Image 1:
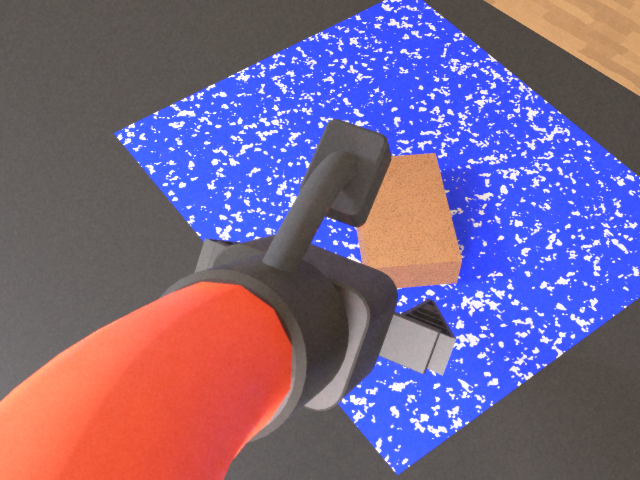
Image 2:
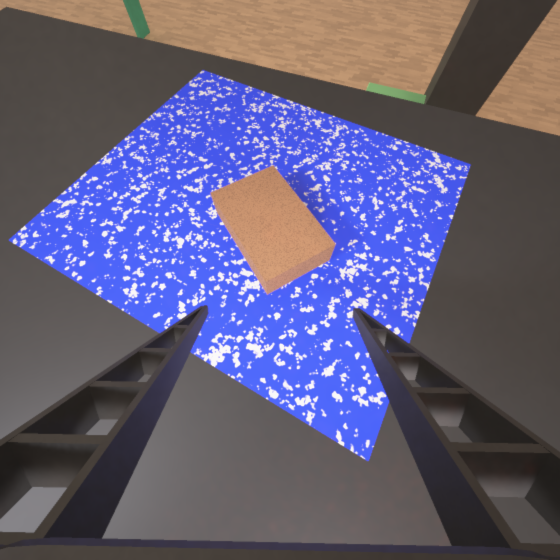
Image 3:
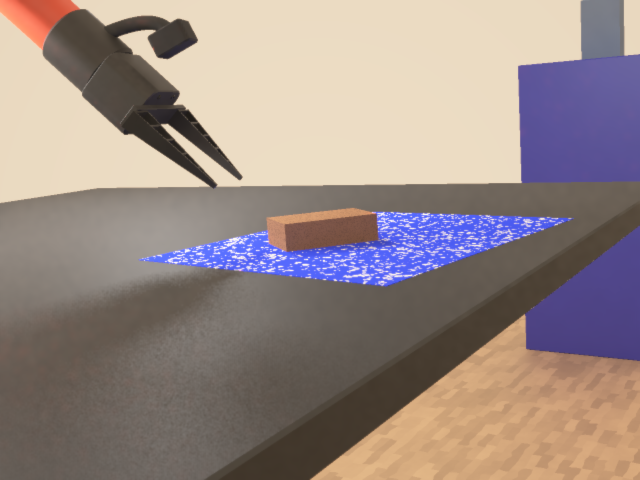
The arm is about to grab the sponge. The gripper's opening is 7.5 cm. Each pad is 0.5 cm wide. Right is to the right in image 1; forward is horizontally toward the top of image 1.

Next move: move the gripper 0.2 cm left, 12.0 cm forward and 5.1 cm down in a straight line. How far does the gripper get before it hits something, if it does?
About 9.2 cm
